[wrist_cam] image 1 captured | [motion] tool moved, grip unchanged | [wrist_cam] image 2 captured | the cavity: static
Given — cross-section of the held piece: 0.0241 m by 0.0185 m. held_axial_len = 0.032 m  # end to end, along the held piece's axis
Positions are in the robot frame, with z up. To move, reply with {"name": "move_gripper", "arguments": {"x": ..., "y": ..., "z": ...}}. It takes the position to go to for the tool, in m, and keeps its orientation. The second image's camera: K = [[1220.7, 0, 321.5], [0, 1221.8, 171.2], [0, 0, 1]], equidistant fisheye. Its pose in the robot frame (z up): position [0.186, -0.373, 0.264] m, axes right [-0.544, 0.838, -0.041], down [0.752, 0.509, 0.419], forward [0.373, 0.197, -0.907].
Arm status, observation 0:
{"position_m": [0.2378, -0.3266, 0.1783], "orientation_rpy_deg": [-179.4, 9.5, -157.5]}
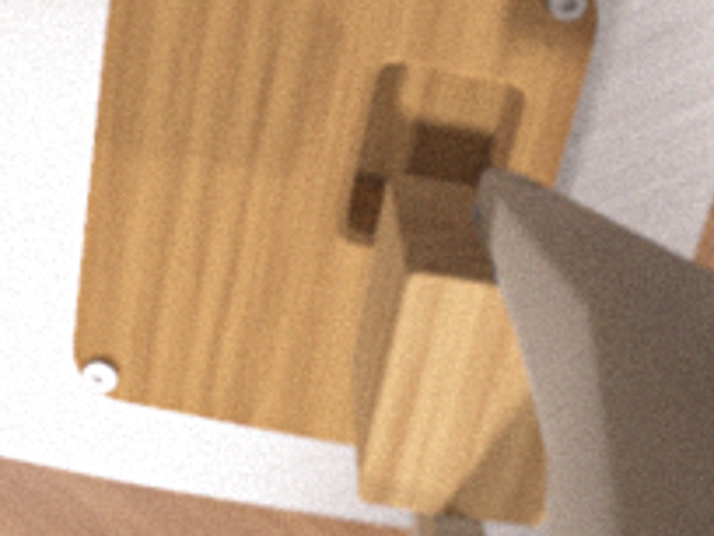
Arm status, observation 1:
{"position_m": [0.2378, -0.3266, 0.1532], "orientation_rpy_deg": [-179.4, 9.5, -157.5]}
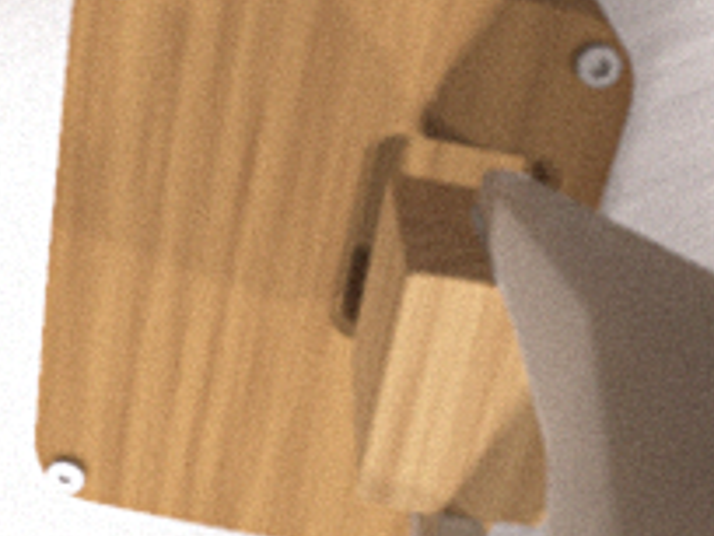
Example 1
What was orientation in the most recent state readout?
[-179.4, 9.5, -157.5]
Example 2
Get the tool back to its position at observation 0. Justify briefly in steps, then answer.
Now at [0.2378, -0.3266, 0.1532]
Move by [0.0000, 0.0000, 0.0251]
x: 0.2378 + 0.0000 = 0.2378
y: -0.3266 + 0.0000 = -0.3266
z: 0.1532 + 0.0251 = 0.1783
Answer: {"name": "move_gripper", "arguments": {"x": 0.2378, "y": -0.3266, "z": 0.1783}}
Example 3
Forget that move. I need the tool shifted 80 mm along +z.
{"name": "move_gripper", "arguments": {"x": 0.2378, "y": -0.3266, "z": 0.2332}}
